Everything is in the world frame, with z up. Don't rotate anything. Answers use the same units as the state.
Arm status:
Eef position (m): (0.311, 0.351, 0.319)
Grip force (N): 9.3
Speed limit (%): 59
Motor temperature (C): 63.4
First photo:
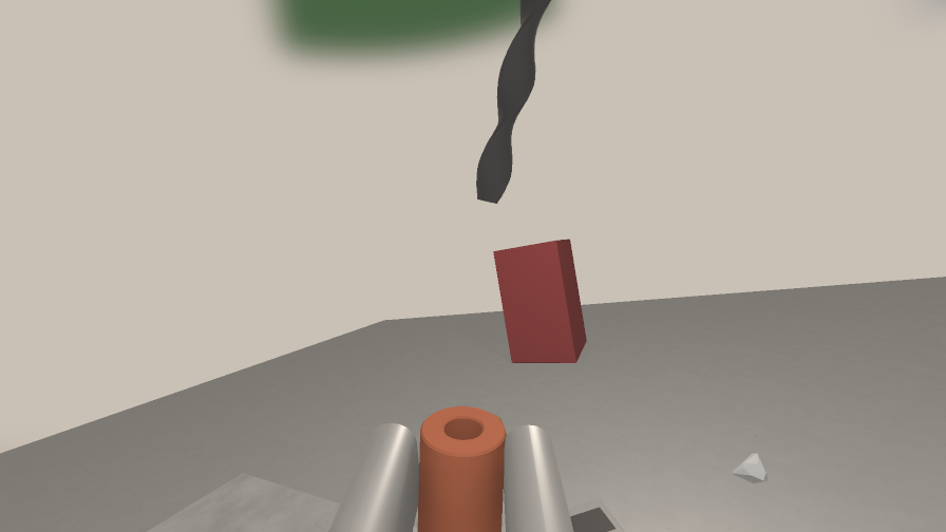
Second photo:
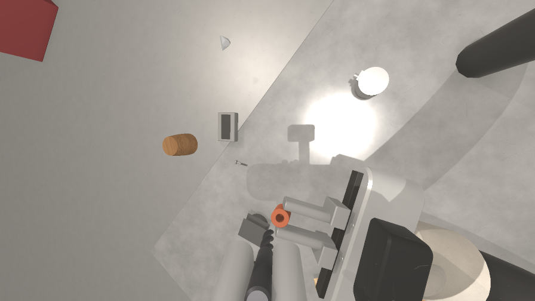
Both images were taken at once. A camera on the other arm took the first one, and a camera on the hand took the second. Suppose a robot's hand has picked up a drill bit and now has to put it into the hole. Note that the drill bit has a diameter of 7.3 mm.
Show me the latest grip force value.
9.3 N
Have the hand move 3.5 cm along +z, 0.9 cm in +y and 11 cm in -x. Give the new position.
(0.201, 0.360, 0.354)
